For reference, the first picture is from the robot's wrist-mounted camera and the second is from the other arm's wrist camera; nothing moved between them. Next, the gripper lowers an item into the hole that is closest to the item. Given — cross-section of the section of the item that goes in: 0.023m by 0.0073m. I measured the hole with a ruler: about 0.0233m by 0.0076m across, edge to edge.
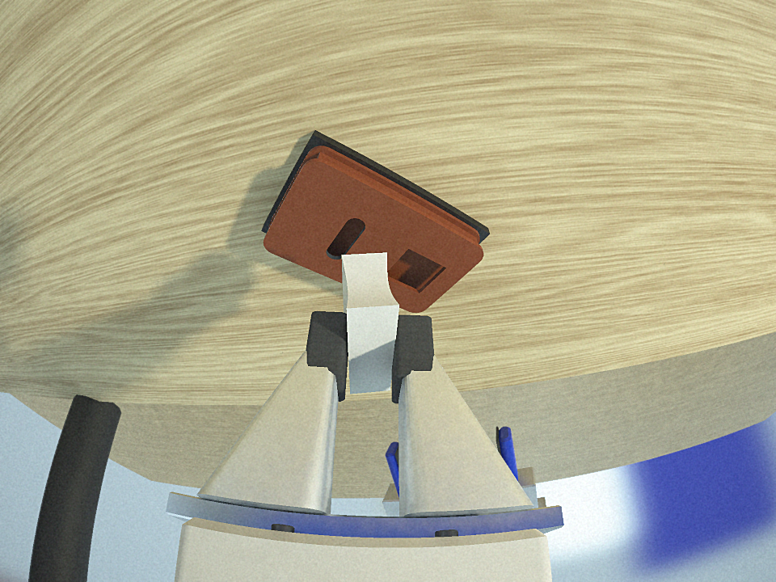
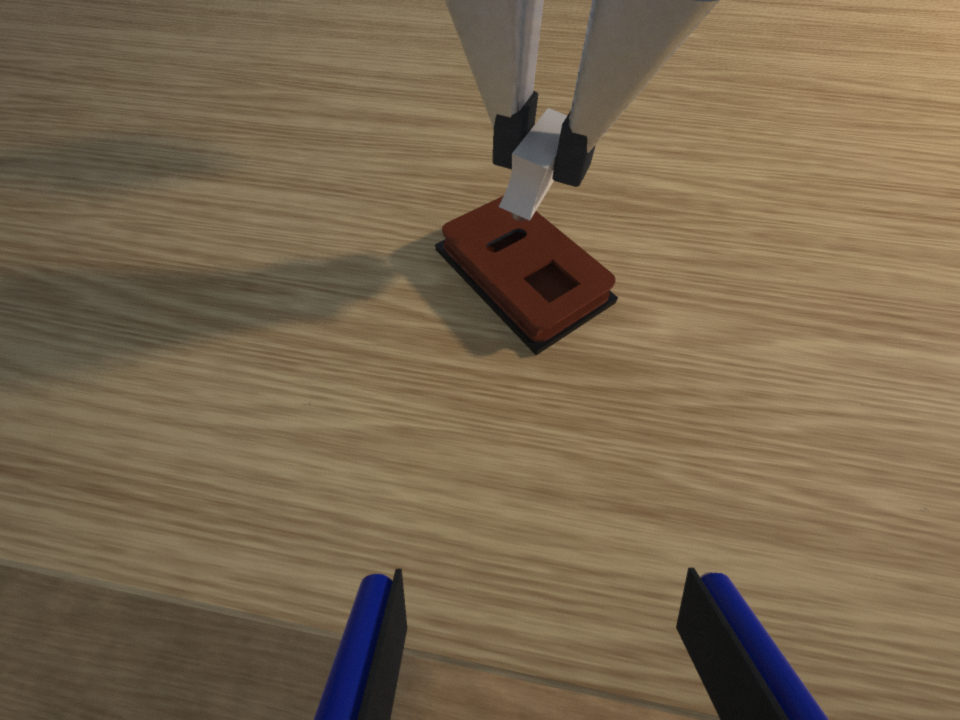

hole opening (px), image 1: (345, 239)
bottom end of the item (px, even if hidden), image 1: (360, 283)
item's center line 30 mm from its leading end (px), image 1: (371, 353)
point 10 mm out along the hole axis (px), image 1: (342, 257)
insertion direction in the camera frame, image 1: [0.00, -0.75, 0.66]
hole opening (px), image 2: (506, 240)
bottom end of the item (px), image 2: (525, 206)
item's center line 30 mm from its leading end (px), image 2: (547, 138)
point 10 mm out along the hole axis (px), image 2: (508, 223)
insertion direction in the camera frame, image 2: [-0.01, 0.52, 0.86]
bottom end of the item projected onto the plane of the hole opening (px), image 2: (520, 245)
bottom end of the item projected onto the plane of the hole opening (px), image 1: (364, 241)

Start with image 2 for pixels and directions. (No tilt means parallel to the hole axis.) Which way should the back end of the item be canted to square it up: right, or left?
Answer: It should be canted left.

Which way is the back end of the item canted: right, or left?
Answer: It's canted right.

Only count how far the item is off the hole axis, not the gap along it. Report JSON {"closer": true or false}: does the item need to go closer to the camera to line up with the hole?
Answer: {"closer": false}

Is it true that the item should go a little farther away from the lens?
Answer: Yes

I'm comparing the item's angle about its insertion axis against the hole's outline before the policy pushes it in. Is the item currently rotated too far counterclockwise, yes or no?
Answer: Yes.

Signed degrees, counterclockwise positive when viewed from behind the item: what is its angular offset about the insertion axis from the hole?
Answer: +30

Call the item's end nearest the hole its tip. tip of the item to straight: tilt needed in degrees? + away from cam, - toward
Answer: +2°
